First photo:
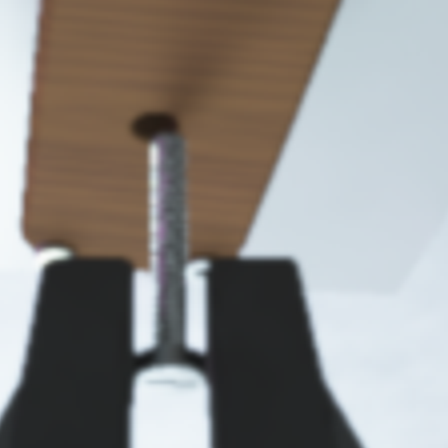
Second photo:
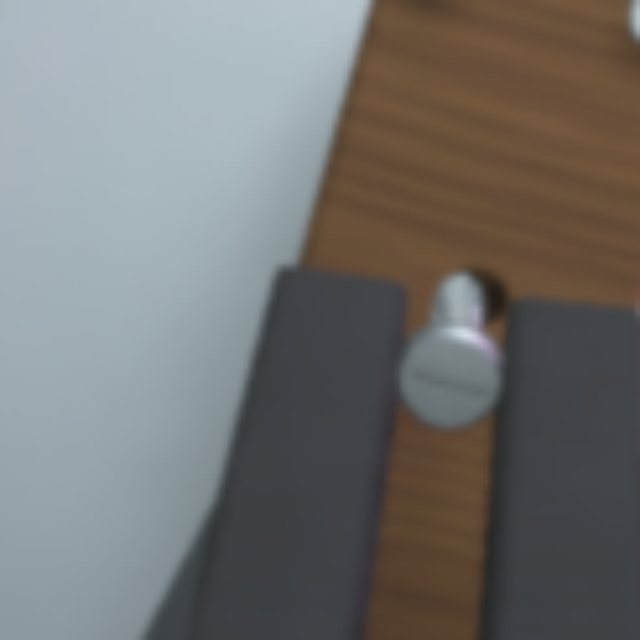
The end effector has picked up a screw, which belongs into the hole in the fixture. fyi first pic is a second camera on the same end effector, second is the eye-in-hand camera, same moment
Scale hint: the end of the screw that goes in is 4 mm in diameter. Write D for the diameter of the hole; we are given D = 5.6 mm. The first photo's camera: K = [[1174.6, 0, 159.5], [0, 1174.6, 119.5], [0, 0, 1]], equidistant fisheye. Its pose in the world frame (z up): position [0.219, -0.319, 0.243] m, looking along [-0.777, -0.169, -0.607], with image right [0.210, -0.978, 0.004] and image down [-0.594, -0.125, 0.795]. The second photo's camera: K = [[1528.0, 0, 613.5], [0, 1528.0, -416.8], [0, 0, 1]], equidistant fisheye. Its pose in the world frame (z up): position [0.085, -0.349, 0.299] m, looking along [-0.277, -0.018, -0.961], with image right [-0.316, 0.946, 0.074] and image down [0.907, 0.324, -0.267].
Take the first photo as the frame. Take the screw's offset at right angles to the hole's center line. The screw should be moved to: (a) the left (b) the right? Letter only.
a

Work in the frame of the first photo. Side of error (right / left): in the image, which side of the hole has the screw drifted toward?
Right

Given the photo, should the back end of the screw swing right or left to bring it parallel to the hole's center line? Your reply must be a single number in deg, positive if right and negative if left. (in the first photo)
0

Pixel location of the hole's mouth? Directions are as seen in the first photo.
[155, 127]

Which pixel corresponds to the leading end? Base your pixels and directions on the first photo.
[169, 140]

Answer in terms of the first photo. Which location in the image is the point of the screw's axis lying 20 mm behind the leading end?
[170, 292]

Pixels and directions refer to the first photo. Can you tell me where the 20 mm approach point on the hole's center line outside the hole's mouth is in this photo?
[156, 277]

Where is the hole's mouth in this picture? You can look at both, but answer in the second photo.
[475, 300]

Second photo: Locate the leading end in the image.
[458, 297]

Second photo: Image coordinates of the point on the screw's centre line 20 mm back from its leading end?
[453, 347]

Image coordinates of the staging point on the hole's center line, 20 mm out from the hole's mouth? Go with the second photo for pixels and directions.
[472, 350]

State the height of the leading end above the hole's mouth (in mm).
2

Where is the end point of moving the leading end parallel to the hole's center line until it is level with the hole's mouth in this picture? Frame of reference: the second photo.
[459, 294]

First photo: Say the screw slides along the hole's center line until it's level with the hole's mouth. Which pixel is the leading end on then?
[169, 130]
